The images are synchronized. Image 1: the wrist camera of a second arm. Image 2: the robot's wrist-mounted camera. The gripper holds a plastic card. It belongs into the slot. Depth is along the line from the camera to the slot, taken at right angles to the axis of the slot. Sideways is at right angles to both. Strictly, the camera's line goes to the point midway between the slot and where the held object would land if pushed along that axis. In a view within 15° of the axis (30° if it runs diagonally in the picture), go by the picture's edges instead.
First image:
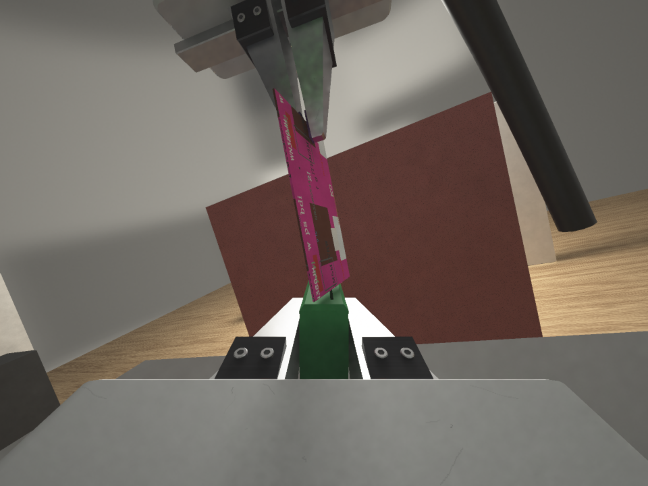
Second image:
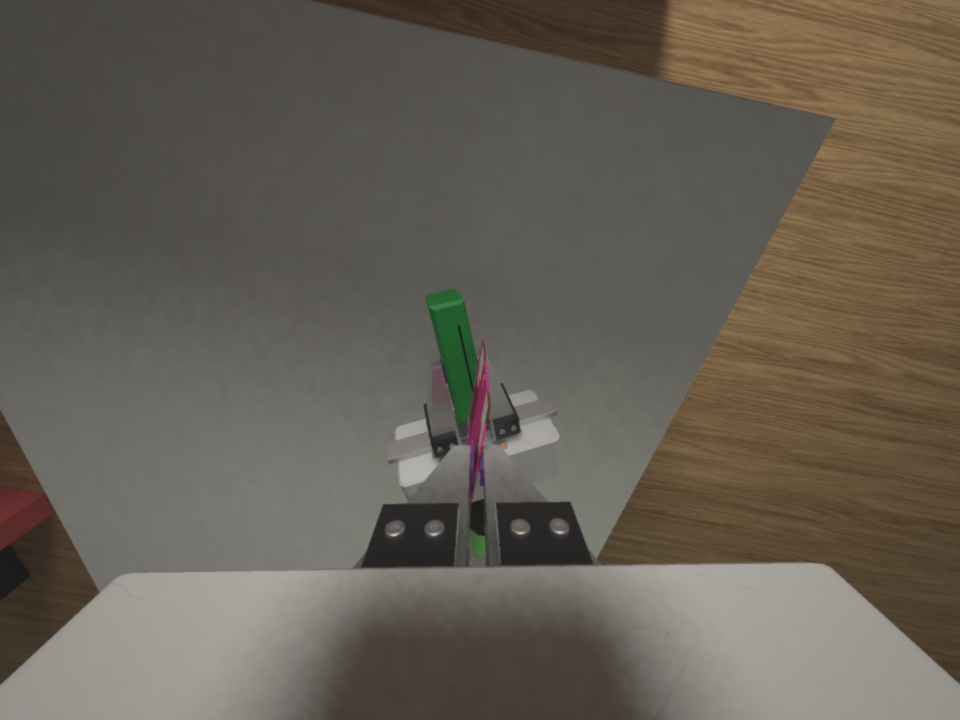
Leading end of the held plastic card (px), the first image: (335, 286)
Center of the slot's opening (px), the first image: (330, 284)
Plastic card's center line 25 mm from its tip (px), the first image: (325, 237)
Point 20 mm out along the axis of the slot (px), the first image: (330, 247)
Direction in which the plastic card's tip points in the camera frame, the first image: [0.19, 0.98, -0.03]
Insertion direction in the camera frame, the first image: [0.00, 1.00, 0.05]
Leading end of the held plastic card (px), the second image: (475, 382)
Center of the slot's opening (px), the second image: (468, 369)
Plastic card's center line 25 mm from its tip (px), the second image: (475, 400)
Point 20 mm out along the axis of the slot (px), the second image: (475, 383)
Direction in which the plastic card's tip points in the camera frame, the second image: [-0.01, -0.32, 0.95]
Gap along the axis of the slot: 1.0 mm
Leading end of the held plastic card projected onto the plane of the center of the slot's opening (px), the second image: (475, 381)
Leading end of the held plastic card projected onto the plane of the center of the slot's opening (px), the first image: (335, 288)

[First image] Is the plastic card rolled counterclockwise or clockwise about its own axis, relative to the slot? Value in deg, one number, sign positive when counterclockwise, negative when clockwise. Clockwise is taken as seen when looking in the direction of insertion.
-20.8

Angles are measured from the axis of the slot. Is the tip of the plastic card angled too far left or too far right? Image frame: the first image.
Too far right

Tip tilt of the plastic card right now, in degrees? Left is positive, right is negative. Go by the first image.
-11.0°

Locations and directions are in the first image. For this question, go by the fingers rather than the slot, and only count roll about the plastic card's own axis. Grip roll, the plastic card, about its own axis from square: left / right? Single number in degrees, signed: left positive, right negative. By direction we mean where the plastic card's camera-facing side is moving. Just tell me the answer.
+9.8

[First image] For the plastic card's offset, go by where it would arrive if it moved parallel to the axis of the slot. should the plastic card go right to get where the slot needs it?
no

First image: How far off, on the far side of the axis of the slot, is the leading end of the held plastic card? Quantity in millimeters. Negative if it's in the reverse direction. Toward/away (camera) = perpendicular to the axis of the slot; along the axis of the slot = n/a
-8.5

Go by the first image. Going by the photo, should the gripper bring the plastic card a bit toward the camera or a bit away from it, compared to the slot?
A bit away from the camera, 8.5 mm.

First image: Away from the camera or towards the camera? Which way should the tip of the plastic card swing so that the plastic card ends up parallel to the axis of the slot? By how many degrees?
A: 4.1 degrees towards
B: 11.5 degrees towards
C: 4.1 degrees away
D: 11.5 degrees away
C

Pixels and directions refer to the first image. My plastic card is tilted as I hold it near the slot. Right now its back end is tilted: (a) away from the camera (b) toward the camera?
a
